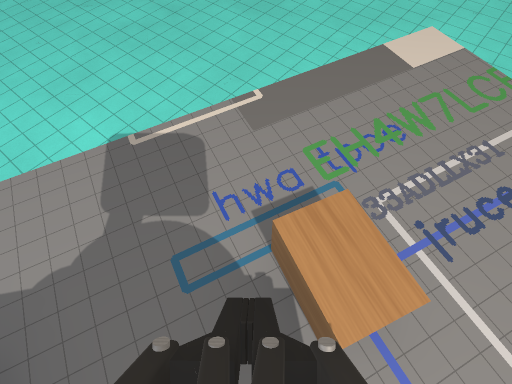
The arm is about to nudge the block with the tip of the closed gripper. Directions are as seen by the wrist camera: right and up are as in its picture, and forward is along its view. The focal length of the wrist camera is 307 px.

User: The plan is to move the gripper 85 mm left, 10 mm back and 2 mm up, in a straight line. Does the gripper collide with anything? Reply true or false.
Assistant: false

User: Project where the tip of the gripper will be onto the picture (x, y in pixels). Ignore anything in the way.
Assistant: [4, 322]

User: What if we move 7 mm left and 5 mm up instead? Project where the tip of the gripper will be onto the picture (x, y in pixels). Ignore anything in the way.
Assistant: [230, 303]

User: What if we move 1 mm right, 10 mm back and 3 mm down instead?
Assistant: [251, 334]

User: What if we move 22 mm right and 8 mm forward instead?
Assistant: [303, 308]

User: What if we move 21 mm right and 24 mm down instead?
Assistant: [304, 379]

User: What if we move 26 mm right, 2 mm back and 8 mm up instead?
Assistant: [318, 296]

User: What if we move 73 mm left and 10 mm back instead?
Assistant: [39, 328]

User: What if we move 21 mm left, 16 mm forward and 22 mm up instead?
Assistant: [203, 250]
